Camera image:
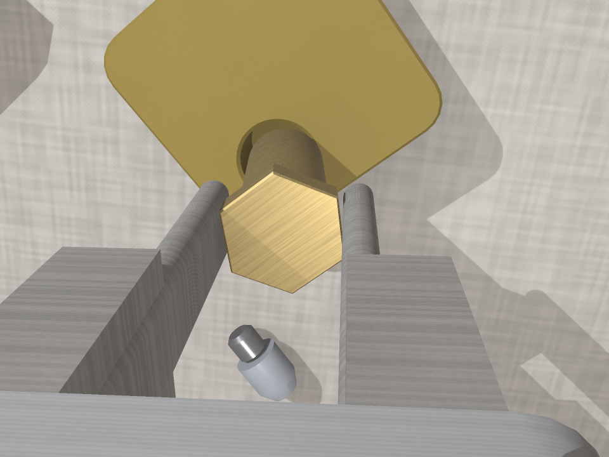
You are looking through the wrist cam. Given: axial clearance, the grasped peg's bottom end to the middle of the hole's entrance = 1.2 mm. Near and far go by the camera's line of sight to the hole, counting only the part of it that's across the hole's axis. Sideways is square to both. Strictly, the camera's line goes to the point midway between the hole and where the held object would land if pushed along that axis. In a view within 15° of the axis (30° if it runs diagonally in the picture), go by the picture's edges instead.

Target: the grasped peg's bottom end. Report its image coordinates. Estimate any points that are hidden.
(285, 163)
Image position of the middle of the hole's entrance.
(278, 161)
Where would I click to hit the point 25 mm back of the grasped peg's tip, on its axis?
(284, 187)
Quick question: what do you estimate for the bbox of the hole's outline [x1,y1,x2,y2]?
[239, 122, 317, 197]
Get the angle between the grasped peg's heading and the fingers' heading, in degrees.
5
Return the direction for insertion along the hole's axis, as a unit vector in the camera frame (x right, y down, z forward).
[0.07, -0.39, 0.92]
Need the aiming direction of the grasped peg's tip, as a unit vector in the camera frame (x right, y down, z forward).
[-0.02, -0.42, 0.91]
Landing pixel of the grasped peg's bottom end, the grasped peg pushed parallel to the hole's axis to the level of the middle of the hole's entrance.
(286, 162)
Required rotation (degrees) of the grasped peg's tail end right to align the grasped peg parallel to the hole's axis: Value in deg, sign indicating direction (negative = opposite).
-5
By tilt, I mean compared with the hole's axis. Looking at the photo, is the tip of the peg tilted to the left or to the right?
To the left.
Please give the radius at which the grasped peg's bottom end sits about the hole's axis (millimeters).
2.8
